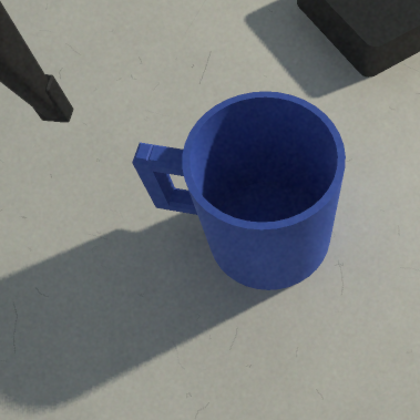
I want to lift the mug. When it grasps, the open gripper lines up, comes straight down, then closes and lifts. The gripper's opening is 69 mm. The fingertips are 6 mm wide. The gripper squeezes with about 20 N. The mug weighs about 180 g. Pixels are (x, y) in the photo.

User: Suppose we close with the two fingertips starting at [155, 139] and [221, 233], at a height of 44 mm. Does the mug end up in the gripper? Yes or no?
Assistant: No
